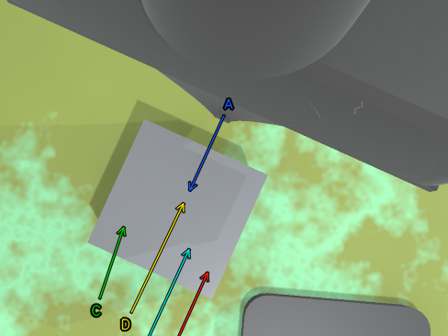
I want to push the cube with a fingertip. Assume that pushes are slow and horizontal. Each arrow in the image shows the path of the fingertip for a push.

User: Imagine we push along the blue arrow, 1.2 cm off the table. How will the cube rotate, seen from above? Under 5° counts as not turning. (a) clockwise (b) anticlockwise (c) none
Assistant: c
